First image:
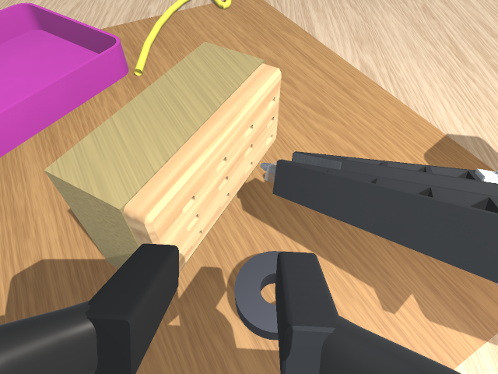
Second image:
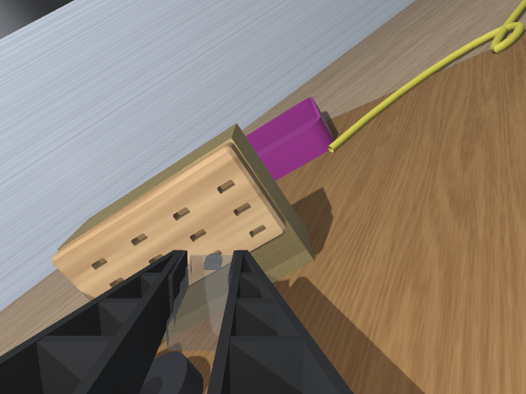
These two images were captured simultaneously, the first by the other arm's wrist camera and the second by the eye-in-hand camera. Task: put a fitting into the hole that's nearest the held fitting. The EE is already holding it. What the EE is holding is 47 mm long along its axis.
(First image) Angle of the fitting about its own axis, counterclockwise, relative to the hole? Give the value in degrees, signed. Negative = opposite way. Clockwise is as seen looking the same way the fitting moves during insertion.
-33

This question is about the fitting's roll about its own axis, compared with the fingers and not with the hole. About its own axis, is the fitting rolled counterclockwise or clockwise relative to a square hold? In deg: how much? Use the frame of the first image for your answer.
clockwise, 1°

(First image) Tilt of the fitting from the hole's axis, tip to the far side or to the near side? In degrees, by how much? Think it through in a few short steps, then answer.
If it were straight, the fitting would be seen about 73° from end-on
It's seen about 73° from end-on
Its tail end leans 73 - 73 = 0°
Final answer: 0°
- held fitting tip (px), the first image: (261, 164)
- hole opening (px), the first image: (248, 167)
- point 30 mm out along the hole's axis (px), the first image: (308, 192)
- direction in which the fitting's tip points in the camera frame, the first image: [-0.88, -0.37, 0.29]
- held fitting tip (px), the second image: (214, 255)
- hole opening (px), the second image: (214, 256)
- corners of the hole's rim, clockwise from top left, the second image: (205, 257), (219, 249), (223, 255), (209, 262)
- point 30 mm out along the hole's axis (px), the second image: (203, 302)
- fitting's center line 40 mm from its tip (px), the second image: (198, 325)
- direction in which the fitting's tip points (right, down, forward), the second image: [0.00, -0.37, 0.93]
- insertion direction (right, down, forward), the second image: [0.00, -0.37, 0.93]
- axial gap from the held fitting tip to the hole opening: 5.3 mm
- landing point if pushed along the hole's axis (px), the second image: (216, 248)
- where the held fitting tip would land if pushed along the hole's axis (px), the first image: (251, 160)

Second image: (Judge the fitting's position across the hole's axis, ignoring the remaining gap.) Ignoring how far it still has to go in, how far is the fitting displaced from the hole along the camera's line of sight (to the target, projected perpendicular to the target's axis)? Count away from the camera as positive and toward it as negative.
-3.7 mm
